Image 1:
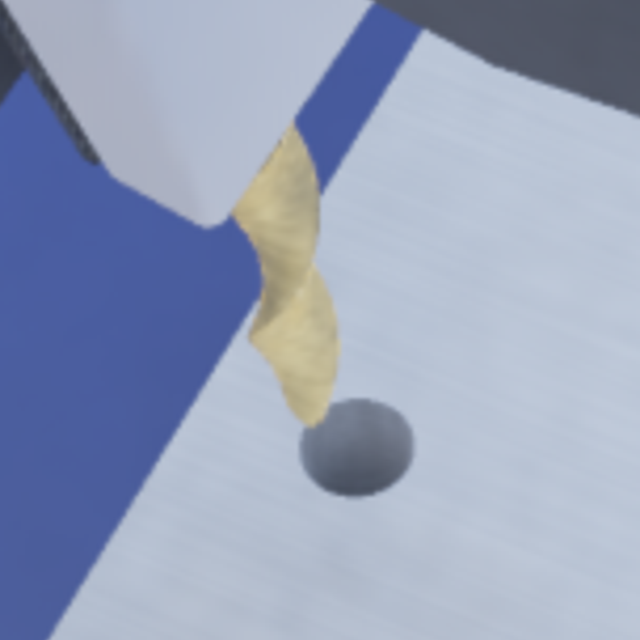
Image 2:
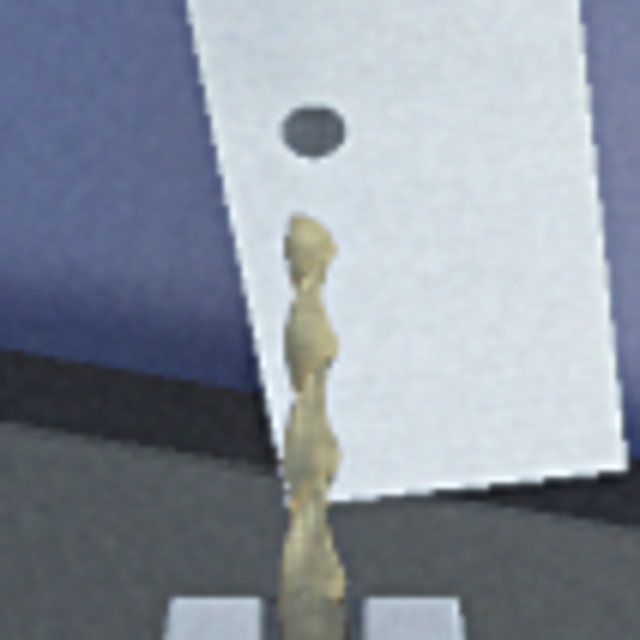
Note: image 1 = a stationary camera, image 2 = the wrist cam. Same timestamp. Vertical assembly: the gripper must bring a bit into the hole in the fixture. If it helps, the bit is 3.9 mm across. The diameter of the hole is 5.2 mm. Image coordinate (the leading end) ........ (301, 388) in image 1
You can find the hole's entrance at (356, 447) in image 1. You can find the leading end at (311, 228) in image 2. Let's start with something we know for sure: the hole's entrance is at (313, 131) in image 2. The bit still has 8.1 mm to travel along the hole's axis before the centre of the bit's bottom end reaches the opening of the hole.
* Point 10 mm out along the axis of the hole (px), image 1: (338, 322)
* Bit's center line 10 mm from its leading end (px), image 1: (280, 256)
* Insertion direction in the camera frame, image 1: [0.00, 0.49, 0.87]
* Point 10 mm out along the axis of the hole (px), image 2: (314, 217)
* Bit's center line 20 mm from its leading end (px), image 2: (312, 433)
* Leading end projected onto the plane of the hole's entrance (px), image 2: (310, 159)
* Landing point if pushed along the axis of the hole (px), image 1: (317, 488)
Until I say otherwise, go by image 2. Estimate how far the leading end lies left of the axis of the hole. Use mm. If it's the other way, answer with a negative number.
0.2
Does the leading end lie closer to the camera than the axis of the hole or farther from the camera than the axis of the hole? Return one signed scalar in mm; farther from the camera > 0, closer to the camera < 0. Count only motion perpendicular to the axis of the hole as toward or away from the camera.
2.7
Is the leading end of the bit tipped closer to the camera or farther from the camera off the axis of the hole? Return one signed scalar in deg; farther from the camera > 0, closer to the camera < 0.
0
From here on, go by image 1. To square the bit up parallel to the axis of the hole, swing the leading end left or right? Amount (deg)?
0 deg
